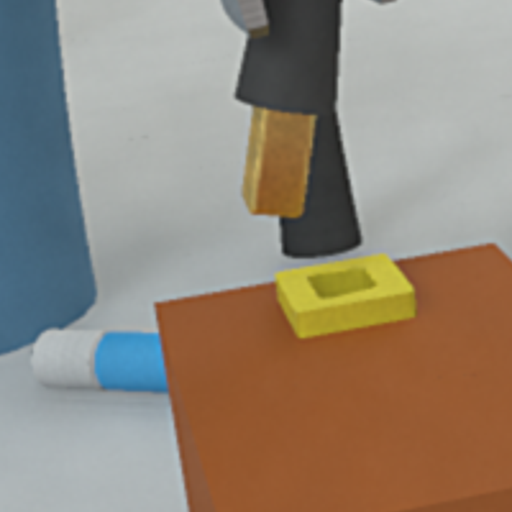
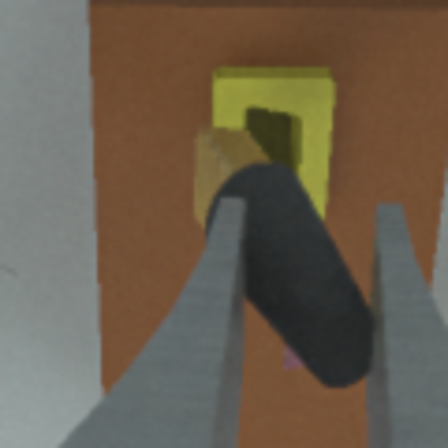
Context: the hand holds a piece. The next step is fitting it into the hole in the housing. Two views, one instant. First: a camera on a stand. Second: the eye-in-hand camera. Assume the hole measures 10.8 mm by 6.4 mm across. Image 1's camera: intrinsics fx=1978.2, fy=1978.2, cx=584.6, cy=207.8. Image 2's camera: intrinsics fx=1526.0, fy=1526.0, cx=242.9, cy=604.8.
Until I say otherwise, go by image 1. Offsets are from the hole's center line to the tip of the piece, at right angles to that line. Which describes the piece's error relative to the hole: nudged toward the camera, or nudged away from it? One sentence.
It's nudged away from the camera.
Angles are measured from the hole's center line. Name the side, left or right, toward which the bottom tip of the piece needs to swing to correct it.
right
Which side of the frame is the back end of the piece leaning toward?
Right
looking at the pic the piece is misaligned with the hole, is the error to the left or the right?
to the left
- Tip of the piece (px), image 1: [271, 207]
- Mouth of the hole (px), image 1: [342, 281]
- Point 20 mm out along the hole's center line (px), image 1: [317, 103]
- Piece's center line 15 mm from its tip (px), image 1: [289, 71]
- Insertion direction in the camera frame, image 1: [0.10, 0.96, 0.25]
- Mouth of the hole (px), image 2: [271, 153]
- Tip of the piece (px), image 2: [220, 168]
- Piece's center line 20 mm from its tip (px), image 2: [286, 263]
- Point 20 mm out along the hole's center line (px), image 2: [286, 245]
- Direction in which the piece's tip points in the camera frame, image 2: [-0.33, -0.65, 0.68]
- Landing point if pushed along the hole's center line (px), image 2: [216, 129]
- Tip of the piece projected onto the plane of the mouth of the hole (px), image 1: [283, 285]
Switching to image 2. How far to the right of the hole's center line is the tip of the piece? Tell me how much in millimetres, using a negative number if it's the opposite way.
-6
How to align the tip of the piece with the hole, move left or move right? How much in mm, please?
Right, 6 mm
